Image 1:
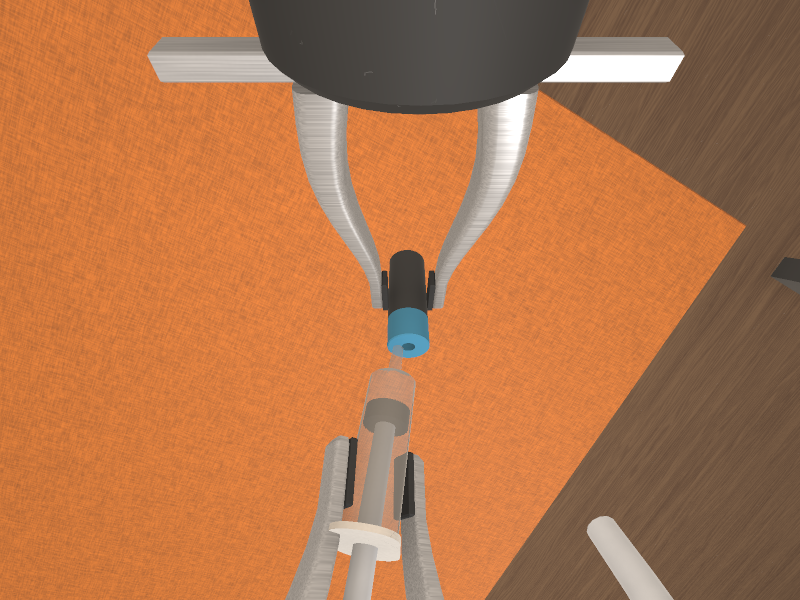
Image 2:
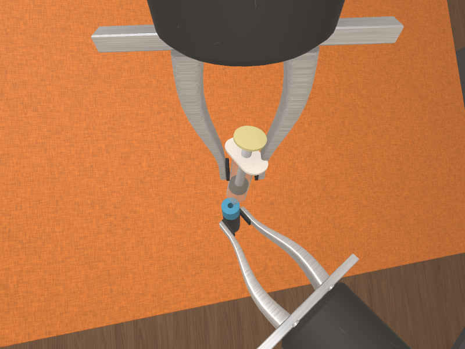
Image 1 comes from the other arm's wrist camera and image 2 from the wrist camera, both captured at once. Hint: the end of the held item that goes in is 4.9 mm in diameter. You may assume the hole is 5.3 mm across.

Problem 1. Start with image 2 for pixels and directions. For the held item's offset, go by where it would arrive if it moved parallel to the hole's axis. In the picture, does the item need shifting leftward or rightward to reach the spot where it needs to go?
It needs shifting leftward.
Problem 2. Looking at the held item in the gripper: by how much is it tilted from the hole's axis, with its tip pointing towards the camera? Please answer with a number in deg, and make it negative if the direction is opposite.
1
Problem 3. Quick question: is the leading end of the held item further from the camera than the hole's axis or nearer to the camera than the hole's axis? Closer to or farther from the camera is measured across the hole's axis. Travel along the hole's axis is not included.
Further
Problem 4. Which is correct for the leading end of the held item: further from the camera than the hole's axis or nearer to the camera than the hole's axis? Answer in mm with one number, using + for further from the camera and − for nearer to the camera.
2.0
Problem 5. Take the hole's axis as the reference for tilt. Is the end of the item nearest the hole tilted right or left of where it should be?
left
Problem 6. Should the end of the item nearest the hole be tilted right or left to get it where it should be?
right
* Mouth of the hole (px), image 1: (408, 346)
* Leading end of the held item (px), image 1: (398, 348)
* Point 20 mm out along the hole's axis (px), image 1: (409, 394)
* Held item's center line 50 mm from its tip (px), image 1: (375, 484)
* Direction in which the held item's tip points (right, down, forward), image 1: [0.13, -0.70, 0.70]
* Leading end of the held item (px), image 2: (234, 202)
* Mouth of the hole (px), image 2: (230, 205)
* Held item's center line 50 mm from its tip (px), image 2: (242, 168)
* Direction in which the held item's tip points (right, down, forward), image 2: [-0.11, 0.59, 0.80]
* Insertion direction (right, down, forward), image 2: [0.03, 0.57, 0.82]
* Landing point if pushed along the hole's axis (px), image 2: (234, 203)
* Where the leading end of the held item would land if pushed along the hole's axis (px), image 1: (398, 346)
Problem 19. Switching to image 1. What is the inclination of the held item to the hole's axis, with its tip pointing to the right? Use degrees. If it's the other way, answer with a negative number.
7
